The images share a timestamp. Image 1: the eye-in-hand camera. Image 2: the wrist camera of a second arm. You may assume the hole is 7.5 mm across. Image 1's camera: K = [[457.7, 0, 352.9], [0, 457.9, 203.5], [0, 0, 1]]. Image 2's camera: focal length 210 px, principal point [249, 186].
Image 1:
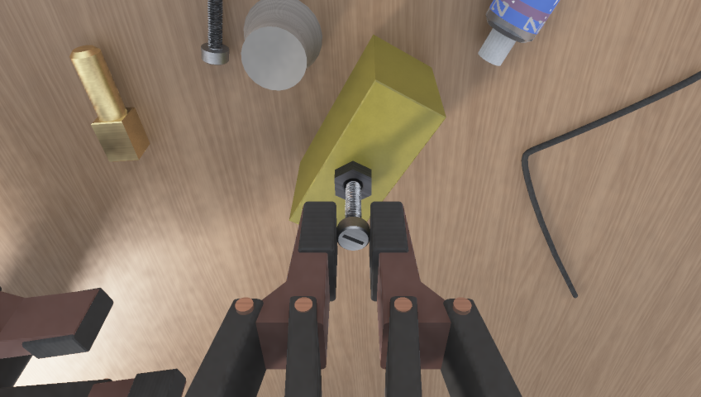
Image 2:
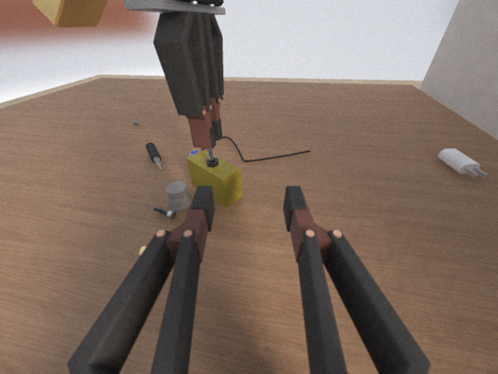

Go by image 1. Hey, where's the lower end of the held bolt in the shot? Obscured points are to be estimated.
[353, 186]
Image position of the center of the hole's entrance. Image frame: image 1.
[353, 186]
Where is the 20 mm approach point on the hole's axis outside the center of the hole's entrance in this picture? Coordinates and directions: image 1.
[352, 220]
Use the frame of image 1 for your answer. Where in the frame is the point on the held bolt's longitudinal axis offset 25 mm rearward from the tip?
[353, 230]
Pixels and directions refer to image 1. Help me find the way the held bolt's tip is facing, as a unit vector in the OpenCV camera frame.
[0.00, -0.63, 0.78]
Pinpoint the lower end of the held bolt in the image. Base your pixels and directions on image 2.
[211, 159]
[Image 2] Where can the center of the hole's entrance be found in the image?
[212, 160]
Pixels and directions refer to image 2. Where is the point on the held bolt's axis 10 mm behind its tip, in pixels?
[210, 152]
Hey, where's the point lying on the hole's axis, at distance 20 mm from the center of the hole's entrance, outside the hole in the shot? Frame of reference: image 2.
[209, 146]
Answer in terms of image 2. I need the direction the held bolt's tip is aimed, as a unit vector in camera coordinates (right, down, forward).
[0.02, 0.79, 0.61]
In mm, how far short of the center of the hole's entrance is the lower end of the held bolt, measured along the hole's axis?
1 mm
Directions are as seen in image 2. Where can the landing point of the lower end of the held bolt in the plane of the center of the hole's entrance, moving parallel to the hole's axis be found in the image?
[211, 160]
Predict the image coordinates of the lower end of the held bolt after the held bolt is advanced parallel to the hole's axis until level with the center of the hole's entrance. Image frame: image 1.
[353, 184]
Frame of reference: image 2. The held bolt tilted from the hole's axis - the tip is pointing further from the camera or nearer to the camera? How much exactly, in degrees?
nearer, 1°
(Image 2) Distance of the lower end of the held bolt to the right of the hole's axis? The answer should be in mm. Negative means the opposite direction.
-1
